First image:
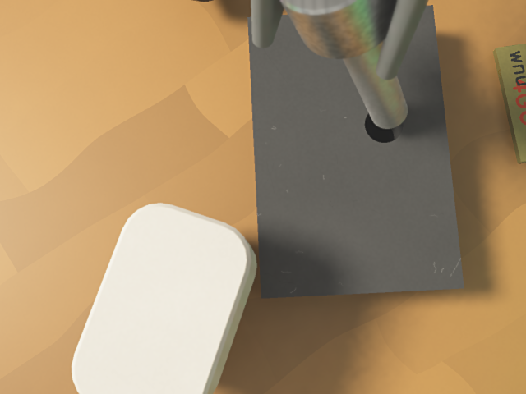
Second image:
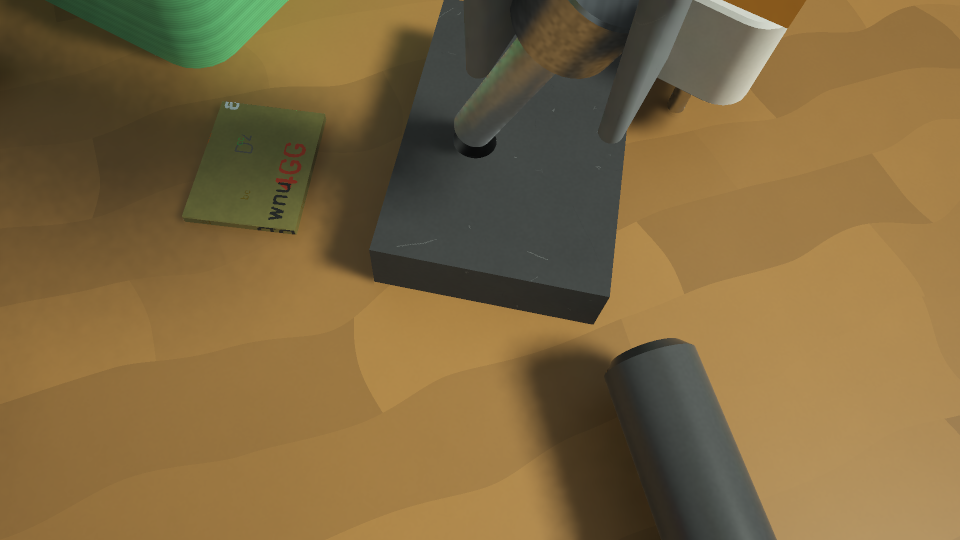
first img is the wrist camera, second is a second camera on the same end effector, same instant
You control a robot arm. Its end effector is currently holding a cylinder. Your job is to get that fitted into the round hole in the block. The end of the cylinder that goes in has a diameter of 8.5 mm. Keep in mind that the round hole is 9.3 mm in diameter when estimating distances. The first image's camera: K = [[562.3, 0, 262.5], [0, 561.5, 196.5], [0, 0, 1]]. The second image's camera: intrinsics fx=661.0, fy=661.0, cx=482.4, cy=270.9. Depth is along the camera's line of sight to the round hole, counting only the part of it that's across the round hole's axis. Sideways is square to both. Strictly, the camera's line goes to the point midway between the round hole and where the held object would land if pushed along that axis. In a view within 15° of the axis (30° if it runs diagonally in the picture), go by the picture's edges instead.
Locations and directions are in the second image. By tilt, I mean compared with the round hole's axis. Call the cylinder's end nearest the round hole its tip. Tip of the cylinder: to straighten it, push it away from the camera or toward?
Toward
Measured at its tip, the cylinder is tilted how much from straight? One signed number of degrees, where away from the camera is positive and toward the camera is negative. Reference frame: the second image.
+12°
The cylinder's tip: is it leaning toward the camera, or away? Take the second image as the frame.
away
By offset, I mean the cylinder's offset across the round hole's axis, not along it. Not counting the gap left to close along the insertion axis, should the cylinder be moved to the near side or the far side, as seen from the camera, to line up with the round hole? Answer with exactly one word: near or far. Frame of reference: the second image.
far
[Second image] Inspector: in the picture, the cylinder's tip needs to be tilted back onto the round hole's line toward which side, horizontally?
Right
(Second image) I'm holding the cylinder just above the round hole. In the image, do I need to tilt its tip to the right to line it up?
Yes
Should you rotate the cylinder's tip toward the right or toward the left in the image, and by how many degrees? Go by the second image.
Toward the right, 18°
